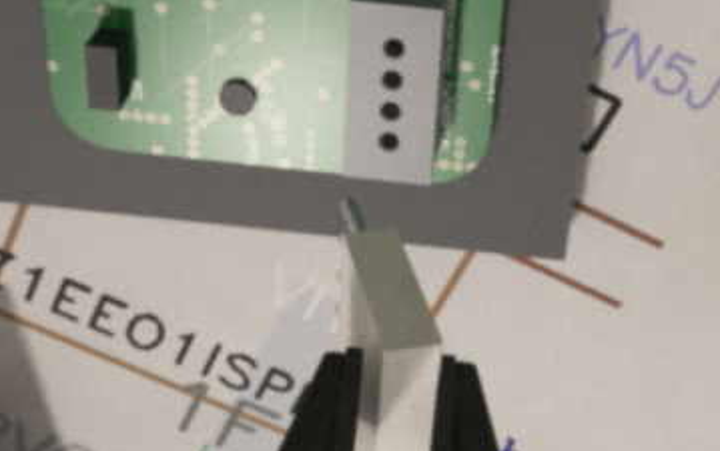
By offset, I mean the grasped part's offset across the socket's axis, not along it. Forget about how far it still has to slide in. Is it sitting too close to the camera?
No

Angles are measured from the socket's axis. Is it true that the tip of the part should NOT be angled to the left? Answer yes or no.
yes

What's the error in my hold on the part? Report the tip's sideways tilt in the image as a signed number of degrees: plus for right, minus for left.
-21°

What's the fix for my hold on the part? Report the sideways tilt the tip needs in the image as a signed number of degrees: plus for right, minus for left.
21°
